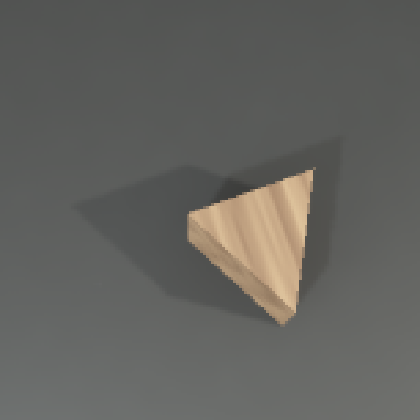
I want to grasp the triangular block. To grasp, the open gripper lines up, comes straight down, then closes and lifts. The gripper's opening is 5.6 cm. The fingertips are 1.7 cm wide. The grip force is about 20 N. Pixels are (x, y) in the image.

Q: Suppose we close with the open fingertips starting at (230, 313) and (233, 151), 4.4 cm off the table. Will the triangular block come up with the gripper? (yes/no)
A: no
